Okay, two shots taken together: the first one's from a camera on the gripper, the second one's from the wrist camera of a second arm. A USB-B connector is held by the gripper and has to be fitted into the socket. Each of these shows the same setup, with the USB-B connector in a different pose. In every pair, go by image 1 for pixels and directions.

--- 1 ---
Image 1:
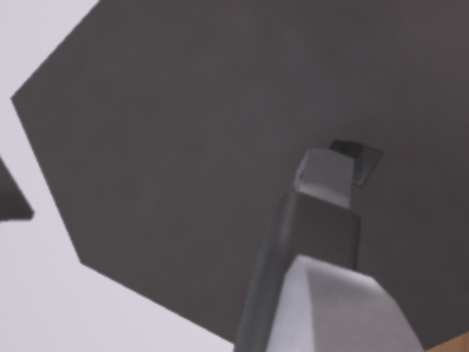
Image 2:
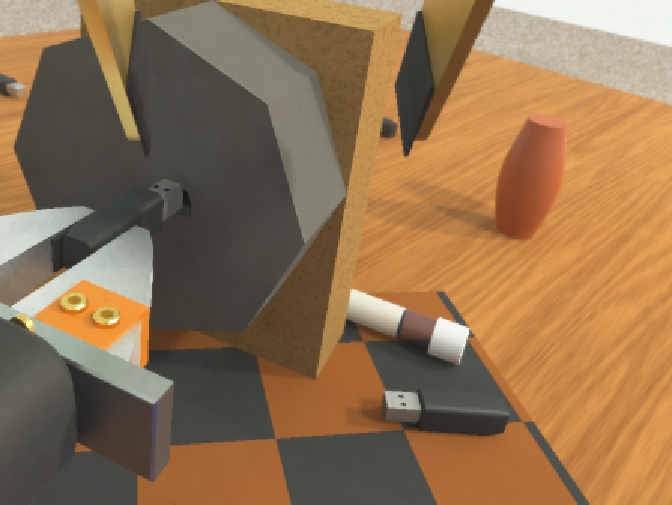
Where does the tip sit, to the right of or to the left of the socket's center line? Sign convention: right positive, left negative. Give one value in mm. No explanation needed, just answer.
-4
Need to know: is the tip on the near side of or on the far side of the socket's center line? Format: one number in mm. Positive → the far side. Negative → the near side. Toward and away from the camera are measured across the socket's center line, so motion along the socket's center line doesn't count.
-1
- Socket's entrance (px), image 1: [349, 161]
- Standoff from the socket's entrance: 3 mm

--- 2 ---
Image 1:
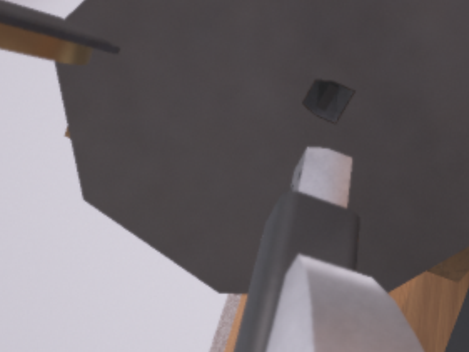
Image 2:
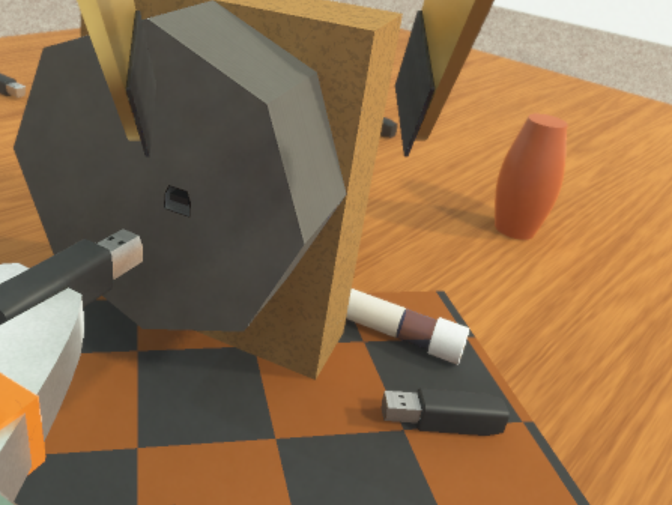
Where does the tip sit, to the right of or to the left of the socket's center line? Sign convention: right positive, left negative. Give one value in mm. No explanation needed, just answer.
0
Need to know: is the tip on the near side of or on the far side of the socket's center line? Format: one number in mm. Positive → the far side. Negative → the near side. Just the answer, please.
-4
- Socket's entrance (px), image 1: [327, 99]
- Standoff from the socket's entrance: 29 mm
